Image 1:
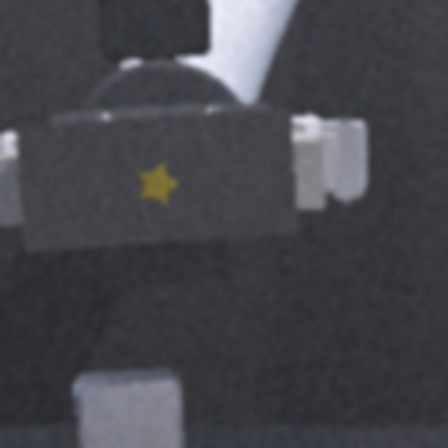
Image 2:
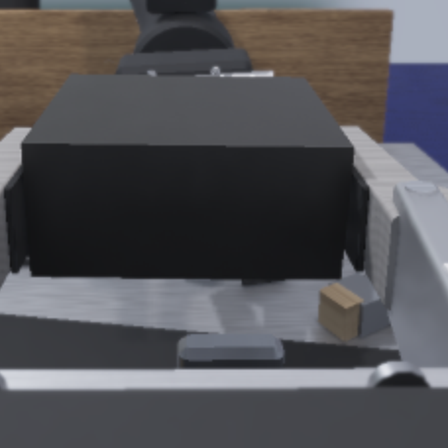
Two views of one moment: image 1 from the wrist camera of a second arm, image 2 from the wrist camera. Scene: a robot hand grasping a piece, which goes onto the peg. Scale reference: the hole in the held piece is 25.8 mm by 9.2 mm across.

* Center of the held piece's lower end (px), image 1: (166, 279)
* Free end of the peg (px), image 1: (126, 374)
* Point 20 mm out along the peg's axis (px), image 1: (120, 292)
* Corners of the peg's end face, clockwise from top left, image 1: (83, 373), (171, 368), (171, 374), (81, 379)
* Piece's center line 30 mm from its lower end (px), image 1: (157, 153)
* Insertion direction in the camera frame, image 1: [0.05, 0.94, 0.35]
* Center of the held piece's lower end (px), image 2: (185, 262)
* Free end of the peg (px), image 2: (230, 340)
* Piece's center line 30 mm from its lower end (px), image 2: (187, 140)
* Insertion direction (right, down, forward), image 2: [0.00, 0.97, 0.26]
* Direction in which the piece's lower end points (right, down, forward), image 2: [-0.02, 0.95, 0.30]
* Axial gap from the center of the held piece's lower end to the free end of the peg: 22.2 mm
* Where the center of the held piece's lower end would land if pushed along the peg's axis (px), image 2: (185, 346)
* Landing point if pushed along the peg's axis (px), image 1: (171, 369)
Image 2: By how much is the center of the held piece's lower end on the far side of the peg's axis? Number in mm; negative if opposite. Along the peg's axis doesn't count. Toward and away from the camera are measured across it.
-2.5
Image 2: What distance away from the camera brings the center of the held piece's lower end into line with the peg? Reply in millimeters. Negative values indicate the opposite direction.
+2.5
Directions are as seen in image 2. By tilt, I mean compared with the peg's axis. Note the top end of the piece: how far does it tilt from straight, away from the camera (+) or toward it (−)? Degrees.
-2°
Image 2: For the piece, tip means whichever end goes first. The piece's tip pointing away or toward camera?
away
